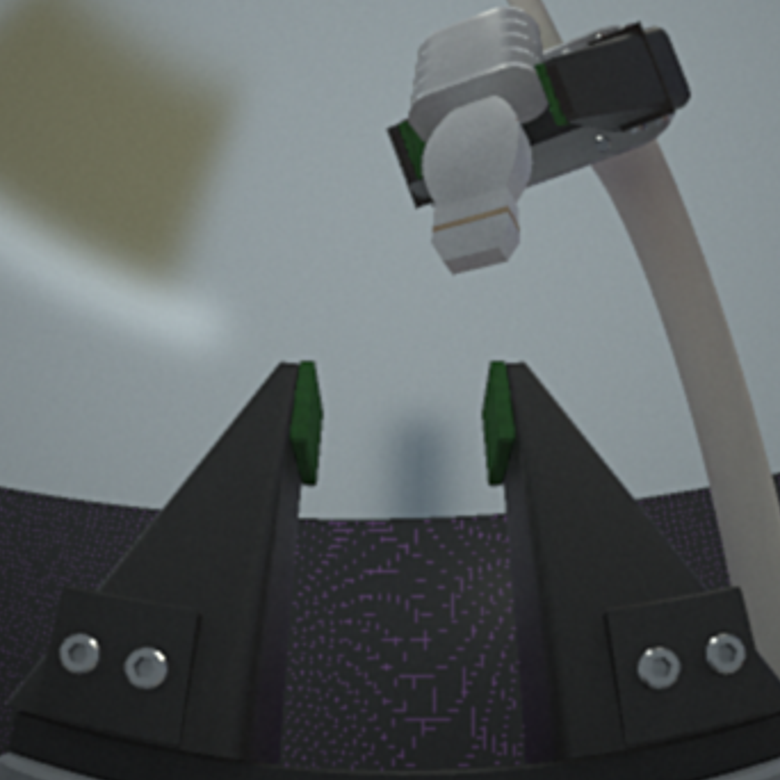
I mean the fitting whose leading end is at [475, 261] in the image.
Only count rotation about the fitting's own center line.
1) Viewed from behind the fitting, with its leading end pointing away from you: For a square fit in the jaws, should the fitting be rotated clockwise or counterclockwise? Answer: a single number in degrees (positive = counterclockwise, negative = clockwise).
-5
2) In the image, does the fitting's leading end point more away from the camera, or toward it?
toward
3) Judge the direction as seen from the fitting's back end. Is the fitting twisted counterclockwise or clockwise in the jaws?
counterclockwise
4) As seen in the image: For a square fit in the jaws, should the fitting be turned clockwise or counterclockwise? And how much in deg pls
counterclockwise, 5 degrees
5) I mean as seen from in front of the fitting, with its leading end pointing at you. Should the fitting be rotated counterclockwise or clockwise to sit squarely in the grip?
counterclockwise
